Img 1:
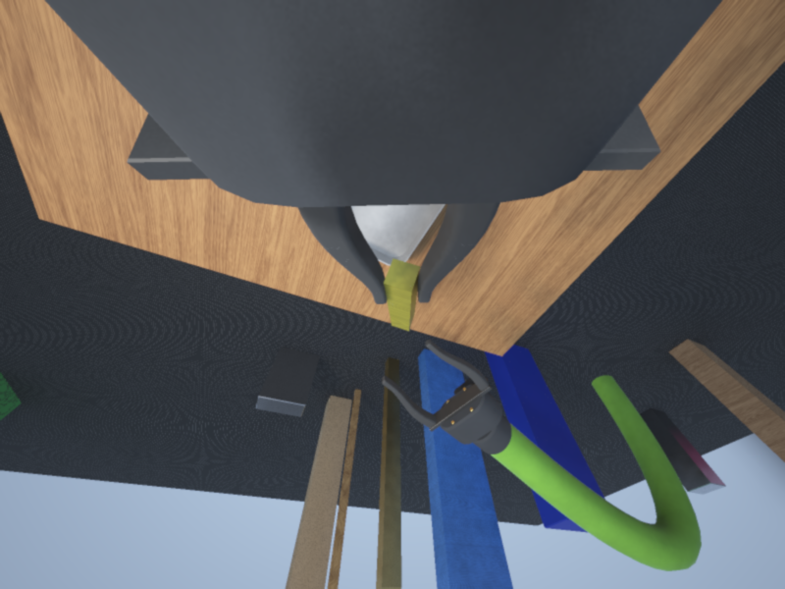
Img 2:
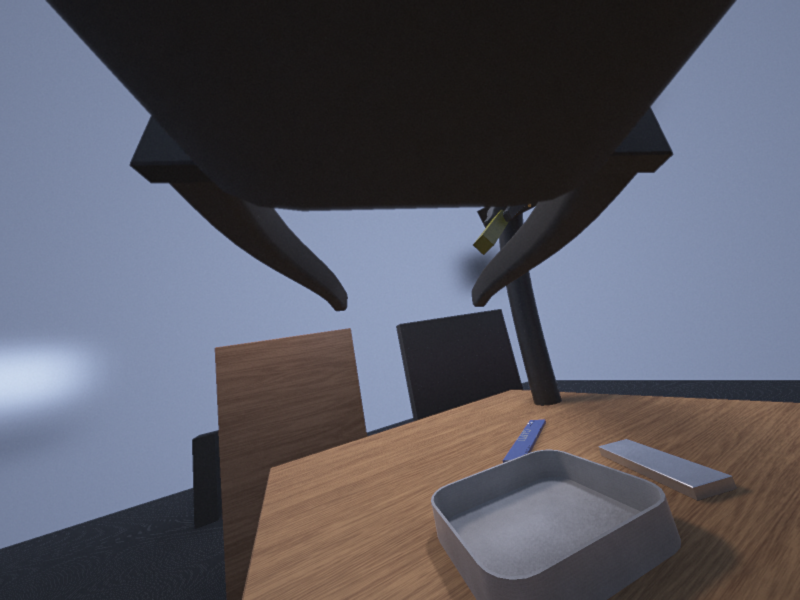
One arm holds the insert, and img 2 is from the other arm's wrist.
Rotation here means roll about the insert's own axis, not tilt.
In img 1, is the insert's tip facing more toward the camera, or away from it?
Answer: away

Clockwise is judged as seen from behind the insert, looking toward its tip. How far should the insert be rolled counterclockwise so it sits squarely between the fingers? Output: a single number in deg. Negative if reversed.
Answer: 20

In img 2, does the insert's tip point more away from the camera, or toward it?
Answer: toward

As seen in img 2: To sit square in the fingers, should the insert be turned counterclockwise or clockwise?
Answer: clockwise

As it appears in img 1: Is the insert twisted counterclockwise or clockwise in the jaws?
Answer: clockwise
